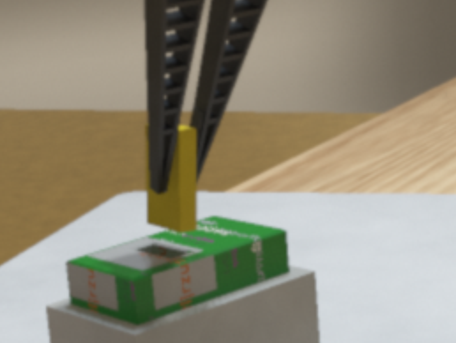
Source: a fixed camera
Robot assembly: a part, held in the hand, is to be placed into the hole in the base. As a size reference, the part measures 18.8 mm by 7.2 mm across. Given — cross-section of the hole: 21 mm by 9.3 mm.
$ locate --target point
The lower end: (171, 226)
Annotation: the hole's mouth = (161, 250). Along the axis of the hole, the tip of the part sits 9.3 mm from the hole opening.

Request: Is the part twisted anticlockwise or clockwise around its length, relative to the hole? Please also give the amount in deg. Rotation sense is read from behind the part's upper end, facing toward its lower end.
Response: 3° clockwise

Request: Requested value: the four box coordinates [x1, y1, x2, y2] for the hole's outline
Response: [132, 242, 191, 258]

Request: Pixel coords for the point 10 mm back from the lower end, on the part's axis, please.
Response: (171, 198)

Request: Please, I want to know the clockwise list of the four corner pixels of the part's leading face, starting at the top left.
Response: (146, 223), (163, 220), (196, 229), (180, 232)

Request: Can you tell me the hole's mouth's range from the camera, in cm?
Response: 47.7 cm

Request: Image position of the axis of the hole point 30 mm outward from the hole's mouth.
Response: (154, 166)

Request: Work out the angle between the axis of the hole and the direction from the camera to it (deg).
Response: 74

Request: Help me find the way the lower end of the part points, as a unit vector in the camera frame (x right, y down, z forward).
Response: [0.04, 0.98, 0.21]

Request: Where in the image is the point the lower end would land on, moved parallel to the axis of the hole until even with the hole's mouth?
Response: (173, 252)

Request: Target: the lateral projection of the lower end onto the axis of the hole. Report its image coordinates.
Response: (159, 224)
